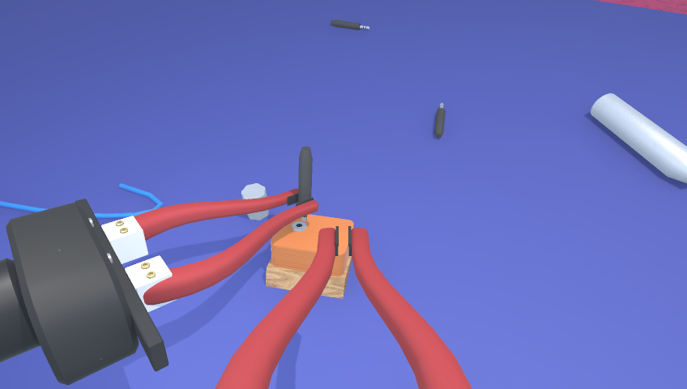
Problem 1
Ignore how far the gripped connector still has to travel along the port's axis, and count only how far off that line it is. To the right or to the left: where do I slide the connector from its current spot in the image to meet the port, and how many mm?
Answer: To the left, 4 mm

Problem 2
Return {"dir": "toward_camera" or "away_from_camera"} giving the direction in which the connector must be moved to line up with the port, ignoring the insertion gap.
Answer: {"dir": "toward_camera"}
